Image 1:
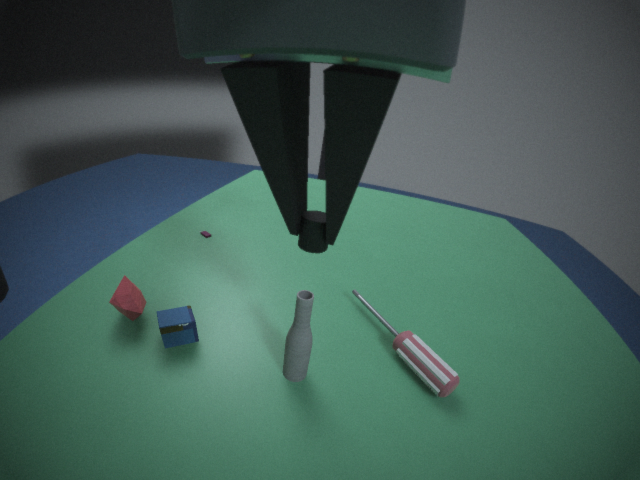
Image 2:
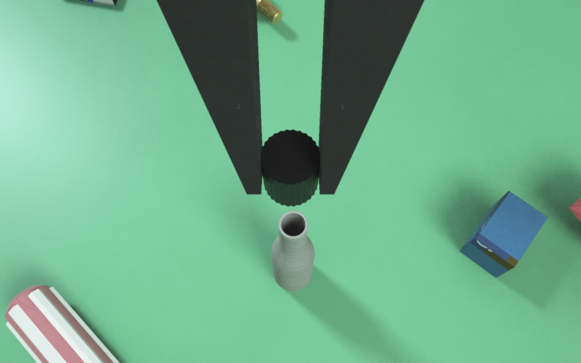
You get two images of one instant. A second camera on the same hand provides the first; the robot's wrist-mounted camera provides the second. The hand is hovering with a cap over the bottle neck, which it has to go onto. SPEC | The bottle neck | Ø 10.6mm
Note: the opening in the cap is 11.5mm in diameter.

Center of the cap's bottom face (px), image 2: (290, 180)
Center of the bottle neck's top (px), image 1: (305, 294)
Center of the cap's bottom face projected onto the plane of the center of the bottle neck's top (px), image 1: (305, 297)
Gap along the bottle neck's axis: 35.2 mm
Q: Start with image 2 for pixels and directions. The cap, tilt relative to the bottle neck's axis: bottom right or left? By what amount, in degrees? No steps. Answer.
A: Right, 0.7°
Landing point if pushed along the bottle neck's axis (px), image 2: (290, 217)
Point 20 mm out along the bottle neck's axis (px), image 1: (309, 267)
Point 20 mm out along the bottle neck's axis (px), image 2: (293, 206)
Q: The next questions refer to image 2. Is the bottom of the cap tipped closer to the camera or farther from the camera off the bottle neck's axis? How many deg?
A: 0.0°
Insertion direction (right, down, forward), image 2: [0.00, 0.37, 0.93]
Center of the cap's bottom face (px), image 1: (312, 246)
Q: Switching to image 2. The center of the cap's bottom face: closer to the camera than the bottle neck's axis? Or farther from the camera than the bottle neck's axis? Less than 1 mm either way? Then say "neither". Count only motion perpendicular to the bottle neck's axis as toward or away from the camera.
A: Farther
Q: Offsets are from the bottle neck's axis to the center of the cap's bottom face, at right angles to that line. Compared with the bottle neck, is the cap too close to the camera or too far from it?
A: Too far
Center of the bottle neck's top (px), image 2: (293, 224)
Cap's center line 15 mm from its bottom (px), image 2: (290, 160)
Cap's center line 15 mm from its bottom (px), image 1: (316, 220)
